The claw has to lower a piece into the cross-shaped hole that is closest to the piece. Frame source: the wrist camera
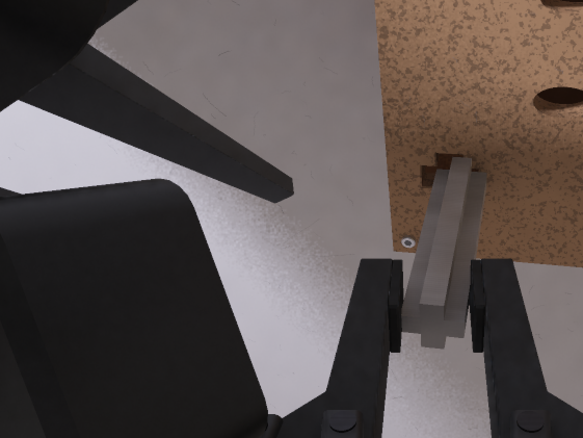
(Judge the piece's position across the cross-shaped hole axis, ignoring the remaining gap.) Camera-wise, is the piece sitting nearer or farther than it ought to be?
nearer

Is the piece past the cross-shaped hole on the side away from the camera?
No

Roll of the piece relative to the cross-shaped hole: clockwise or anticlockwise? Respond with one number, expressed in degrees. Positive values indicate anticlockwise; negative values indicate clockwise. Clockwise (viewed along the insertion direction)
0

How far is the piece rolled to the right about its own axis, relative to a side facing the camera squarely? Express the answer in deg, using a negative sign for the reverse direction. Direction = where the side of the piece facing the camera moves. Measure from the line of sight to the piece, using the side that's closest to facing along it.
-9

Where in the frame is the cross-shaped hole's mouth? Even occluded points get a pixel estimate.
(449,178)

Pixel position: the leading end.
(461,178)

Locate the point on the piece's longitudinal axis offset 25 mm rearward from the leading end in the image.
(451,231)

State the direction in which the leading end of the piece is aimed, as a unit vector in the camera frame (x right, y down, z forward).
[0.14, -0.66, 0.74]

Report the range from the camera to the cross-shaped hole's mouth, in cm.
20.2 cm

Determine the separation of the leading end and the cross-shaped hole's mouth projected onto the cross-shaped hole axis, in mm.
0.2

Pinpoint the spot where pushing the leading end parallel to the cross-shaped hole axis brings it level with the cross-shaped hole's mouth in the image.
(461,178)
